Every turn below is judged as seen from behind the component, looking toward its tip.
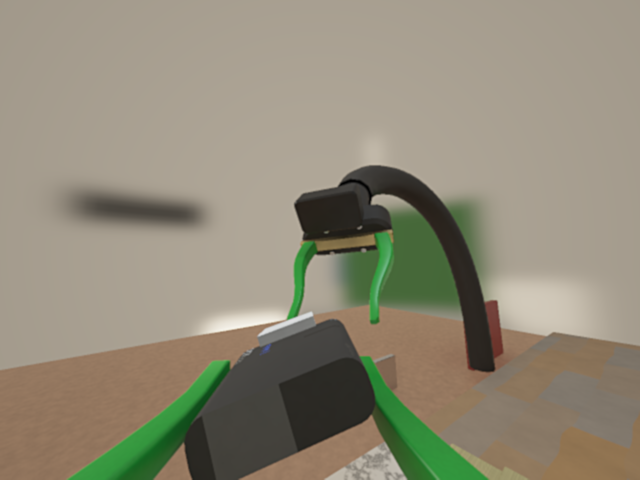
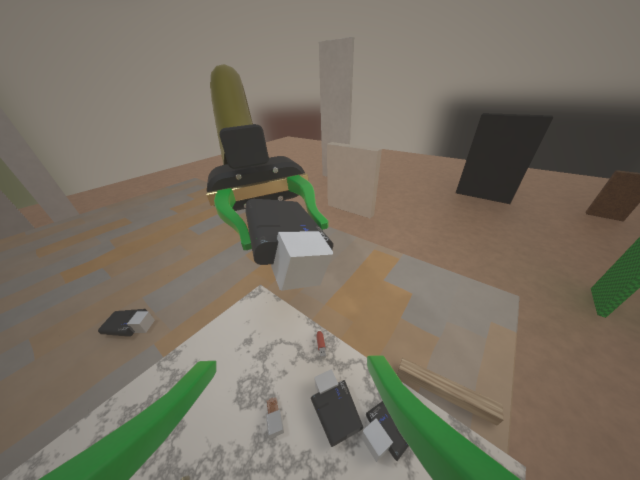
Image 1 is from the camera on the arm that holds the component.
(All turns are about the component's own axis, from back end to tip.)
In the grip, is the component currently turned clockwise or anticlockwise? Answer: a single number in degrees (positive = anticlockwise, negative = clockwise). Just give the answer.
19
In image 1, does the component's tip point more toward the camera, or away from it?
away
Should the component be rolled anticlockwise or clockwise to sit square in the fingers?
clockwise
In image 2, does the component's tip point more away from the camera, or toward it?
toward
